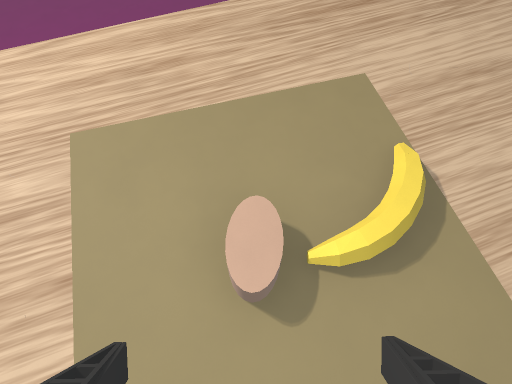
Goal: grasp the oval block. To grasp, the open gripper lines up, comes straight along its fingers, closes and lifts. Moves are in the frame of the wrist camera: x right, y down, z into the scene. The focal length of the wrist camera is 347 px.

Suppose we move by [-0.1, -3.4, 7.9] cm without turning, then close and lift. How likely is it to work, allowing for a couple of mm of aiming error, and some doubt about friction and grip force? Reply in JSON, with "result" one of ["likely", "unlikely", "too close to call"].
{"result": "unlikely"}

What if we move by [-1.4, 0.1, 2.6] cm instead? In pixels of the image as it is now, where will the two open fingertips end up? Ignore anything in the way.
[118, 335] and [332, 330]

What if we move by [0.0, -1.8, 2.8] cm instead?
[149, 294] and [360, 290]

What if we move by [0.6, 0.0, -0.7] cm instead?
[137, 369] and [404, 363]

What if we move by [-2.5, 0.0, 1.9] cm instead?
[88, 339] and [311, 335]

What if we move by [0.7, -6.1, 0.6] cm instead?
[150, 206] and [392, 202]

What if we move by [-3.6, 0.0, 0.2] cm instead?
[38, 358] and [289, 352]

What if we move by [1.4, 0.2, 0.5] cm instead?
[165, 358] and [410, 353]
